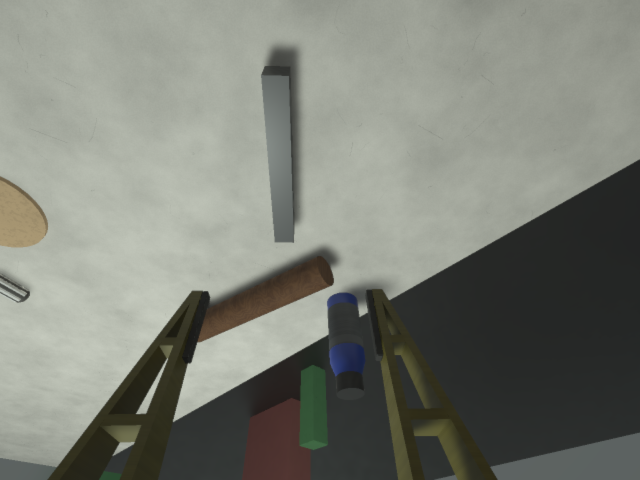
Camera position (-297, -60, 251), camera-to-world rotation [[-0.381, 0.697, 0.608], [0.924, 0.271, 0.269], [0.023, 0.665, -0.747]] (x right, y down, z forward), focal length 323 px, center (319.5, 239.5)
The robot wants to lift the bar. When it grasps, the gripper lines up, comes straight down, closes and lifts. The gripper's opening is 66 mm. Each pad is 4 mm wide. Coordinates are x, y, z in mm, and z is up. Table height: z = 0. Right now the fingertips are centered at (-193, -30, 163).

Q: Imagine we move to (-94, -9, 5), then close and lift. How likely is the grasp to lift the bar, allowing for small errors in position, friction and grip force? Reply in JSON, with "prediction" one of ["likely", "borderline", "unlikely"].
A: {"prediction": "borderline"}

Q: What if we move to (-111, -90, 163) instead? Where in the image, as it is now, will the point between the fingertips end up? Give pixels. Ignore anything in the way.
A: (130, 359)

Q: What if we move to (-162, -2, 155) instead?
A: (320, 327)

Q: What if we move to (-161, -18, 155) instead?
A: (291, 321)

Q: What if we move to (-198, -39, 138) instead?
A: (274, 239)
